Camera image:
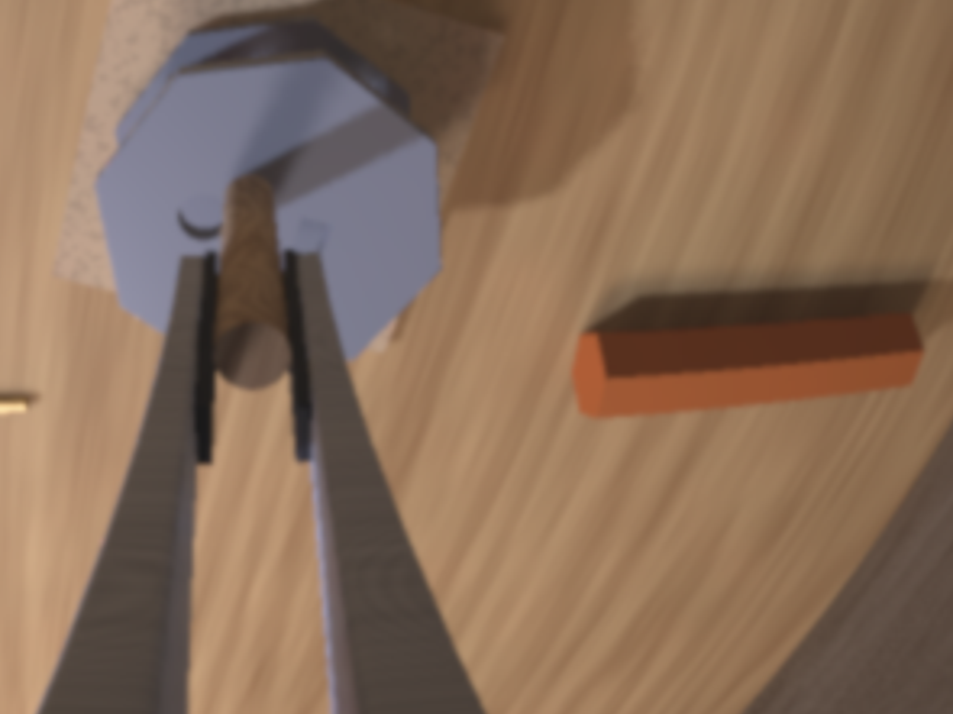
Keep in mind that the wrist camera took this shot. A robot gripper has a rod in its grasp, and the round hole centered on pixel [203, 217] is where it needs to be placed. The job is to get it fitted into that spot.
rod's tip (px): (249, 198)
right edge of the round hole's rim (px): (229, 218)
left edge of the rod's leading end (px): (224, 197)
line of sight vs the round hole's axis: 25°
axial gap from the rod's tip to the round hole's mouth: 0.7 mm
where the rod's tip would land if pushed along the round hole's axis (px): (249, 196)
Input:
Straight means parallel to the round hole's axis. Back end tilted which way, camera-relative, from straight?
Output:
Toward the camera.
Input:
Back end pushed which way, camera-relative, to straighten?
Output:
Away from the camera.
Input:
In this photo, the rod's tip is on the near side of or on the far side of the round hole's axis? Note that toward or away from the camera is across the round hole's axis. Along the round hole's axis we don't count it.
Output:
near side
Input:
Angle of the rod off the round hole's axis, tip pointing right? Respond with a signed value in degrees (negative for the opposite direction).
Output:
0
